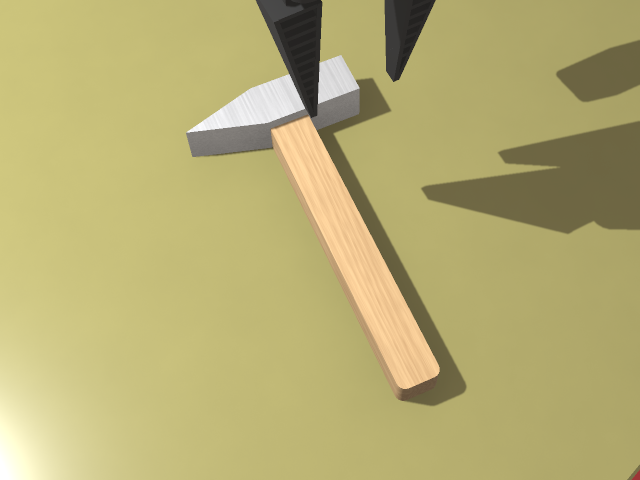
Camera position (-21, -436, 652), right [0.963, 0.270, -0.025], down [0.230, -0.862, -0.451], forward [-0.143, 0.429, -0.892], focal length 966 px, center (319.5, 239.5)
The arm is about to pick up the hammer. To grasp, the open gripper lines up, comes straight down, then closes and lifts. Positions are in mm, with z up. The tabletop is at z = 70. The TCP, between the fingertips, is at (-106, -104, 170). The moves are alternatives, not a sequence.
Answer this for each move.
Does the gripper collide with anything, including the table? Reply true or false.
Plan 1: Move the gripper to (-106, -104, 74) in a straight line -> true
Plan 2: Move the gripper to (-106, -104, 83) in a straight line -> true
